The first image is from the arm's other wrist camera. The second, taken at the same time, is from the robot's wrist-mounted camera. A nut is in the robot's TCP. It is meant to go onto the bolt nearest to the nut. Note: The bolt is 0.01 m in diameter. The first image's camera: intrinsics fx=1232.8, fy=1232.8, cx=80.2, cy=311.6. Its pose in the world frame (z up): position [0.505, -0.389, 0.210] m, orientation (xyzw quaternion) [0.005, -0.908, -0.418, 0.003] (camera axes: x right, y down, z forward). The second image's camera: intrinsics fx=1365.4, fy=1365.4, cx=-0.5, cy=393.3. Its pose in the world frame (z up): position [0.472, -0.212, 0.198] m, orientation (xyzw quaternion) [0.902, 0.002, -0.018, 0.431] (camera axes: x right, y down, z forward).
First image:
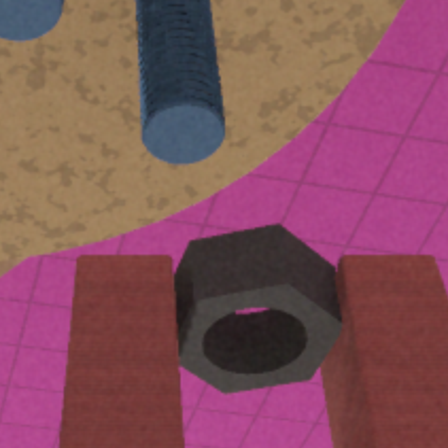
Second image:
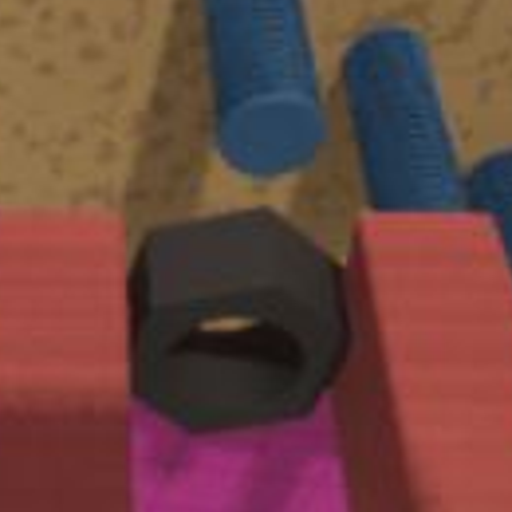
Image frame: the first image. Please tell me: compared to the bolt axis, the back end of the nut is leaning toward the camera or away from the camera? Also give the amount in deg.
0 degrees
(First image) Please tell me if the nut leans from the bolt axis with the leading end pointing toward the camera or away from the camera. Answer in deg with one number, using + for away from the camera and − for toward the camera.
0
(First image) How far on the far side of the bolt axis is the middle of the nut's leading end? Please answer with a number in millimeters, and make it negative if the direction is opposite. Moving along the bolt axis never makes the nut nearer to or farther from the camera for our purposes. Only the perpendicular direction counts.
3
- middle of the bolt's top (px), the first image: [183, 135]
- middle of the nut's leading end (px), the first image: [247, 280]
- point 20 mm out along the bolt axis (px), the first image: [194, 262]
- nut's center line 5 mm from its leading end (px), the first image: [251, 316]
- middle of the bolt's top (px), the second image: [271, 139]
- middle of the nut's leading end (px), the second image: [225, 284]
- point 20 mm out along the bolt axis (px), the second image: [293, 301]
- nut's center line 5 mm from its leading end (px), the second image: [229, 331]
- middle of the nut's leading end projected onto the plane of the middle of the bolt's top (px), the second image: [209, 118]
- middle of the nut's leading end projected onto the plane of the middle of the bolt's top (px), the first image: [232, 151]
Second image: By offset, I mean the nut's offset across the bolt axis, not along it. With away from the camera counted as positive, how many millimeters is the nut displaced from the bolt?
-3 mm
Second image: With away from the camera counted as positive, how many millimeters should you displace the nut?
3 mm
